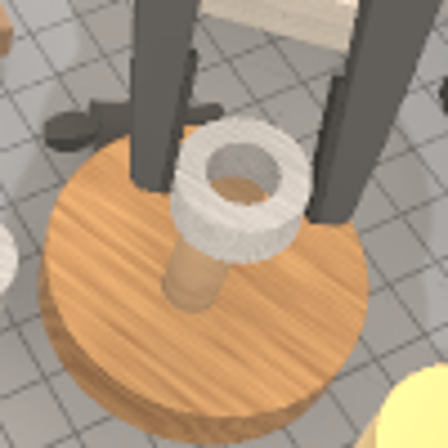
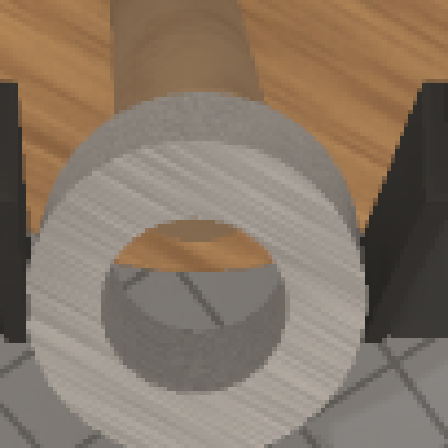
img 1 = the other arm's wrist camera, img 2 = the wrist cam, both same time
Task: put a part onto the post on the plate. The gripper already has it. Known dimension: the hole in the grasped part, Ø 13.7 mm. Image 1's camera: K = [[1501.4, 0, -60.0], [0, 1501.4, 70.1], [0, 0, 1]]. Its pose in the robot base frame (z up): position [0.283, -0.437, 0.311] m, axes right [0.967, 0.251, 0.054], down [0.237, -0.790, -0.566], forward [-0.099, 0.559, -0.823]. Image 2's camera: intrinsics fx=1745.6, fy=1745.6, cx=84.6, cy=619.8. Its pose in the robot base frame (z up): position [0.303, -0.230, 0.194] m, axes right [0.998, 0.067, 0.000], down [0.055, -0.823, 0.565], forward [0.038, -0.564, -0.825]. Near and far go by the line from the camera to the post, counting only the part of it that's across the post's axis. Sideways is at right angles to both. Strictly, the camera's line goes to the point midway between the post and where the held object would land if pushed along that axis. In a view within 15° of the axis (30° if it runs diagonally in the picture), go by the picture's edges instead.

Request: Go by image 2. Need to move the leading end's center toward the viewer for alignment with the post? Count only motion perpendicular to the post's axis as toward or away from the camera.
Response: yes
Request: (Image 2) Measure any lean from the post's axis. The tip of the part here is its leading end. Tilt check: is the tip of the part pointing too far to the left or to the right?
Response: right
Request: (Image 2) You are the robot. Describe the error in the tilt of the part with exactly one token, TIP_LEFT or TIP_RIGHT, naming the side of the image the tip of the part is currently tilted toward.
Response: TIP_RIGHT
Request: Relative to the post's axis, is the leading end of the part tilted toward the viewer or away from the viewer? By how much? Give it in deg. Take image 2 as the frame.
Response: away, 2°
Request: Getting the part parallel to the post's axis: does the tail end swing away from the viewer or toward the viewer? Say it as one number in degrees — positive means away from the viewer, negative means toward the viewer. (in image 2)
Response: 2
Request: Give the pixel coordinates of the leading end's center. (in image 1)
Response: x=235, y=206
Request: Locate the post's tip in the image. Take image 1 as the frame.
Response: x=234, y=181
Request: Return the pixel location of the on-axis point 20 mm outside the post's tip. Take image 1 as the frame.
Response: x=258, y=125
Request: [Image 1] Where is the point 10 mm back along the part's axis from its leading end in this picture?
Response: x=242, y=178
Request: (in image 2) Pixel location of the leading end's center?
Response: x=198, y=250
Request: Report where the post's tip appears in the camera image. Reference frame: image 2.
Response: x=197, y=165
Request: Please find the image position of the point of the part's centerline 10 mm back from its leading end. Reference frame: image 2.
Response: x=194, y=299
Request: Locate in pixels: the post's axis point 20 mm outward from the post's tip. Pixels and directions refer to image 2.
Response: x=213, y=269
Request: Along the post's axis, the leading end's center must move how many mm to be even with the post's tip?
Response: 1.2 mm
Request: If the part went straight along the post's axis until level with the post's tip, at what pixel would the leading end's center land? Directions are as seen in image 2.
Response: x=198, y=243
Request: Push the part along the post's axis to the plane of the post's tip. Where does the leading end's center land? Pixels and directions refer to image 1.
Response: x=233, y=209
